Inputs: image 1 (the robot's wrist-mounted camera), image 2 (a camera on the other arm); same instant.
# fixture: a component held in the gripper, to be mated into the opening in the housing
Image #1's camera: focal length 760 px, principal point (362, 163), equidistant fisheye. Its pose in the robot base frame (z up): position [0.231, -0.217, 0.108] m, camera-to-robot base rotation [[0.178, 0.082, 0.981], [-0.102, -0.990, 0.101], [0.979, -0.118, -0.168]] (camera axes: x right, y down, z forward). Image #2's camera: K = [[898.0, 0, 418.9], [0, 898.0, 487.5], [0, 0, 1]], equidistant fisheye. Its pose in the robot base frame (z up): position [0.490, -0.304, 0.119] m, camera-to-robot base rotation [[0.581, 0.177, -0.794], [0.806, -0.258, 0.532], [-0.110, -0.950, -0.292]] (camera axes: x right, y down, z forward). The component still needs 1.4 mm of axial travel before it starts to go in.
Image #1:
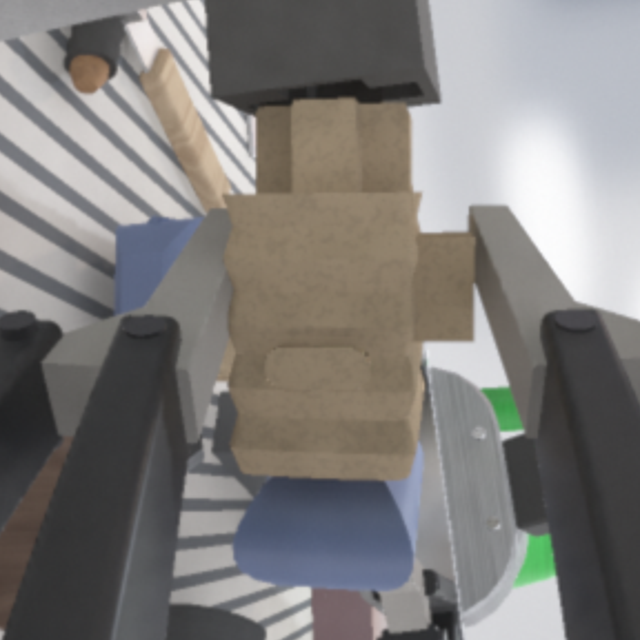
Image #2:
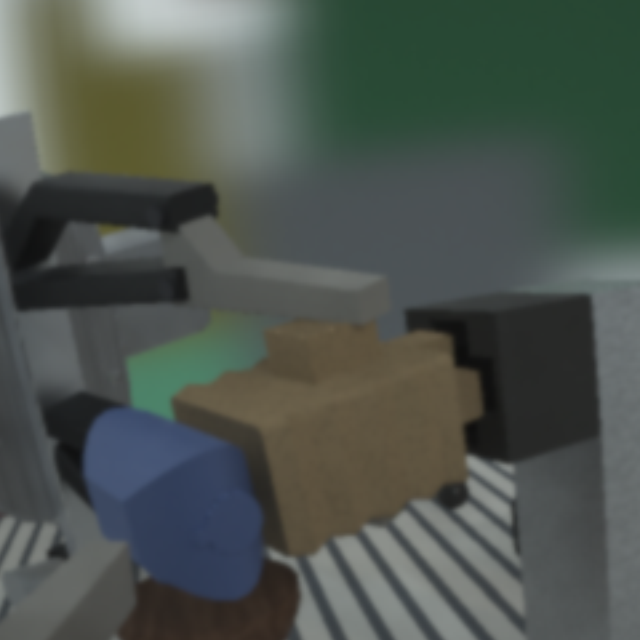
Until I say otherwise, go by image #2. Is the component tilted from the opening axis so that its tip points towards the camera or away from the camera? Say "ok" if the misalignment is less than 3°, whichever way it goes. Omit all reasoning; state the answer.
ok
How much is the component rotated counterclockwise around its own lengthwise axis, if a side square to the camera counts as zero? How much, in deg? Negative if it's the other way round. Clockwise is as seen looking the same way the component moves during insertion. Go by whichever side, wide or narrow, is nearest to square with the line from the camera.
-22
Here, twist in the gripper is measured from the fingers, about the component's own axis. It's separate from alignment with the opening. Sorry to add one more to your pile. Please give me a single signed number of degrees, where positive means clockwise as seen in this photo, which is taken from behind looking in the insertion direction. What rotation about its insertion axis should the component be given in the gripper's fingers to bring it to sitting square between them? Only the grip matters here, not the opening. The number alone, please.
6
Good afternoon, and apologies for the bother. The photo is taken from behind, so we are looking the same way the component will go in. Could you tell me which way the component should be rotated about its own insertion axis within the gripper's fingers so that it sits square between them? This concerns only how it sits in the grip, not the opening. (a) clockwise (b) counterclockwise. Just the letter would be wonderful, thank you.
a
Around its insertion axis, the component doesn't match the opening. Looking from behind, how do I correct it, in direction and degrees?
Counter-clockwise by 4°
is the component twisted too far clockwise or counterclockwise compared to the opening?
clockwise
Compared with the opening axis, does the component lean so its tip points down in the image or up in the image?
Up
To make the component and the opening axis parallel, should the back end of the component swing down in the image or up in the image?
Up
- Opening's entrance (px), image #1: (337, 100)
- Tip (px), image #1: (335, 107)
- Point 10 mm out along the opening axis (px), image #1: (343, 163)
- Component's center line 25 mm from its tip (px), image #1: (337, 270)
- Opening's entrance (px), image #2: (454, 382)
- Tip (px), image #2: (444, 384)
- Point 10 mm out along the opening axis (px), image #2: (414, 392)
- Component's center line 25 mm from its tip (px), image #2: (346, 423)
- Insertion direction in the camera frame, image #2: [0.81, -0.26, 0.53]
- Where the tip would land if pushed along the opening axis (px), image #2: (450, 383)
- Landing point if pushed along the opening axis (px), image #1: (334, 98)
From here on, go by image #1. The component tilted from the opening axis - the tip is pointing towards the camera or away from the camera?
Towards
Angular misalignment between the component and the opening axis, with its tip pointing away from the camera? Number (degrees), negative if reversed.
-4
